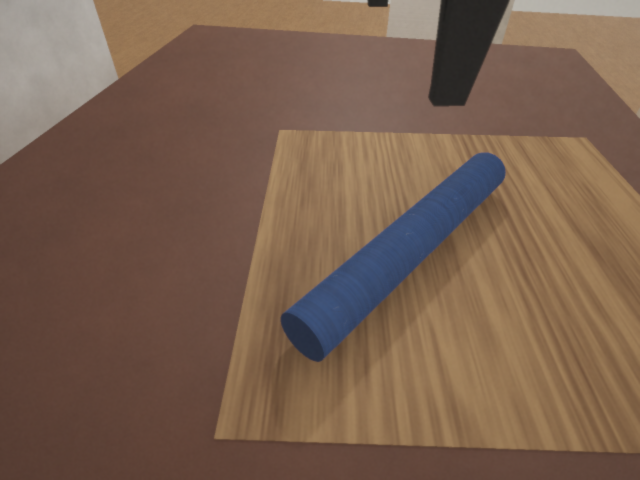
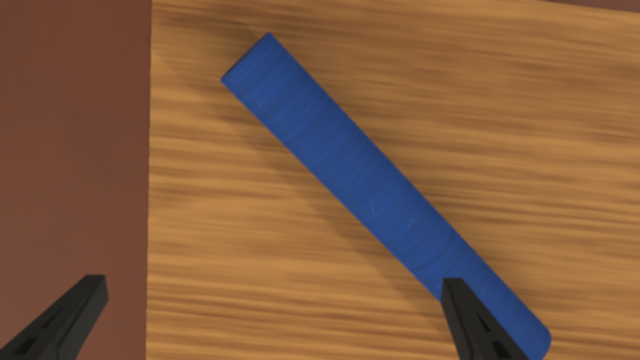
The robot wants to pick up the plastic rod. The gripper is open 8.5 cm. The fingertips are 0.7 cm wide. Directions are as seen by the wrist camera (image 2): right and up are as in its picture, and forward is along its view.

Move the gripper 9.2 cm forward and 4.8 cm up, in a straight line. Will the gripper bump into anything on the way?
No

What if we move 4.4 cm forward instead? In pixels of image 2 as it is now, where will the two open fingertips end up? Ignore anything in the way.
(154, 263) and (414, 266)

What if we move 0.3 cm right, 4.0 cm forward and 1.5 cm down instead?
(159, 311) and (426, 314)

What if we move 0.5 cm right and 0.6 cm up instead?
(126, 264) and (460, 267)

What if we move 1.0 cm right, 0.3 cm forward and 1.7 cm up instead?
(151, 221) and (479, 224)
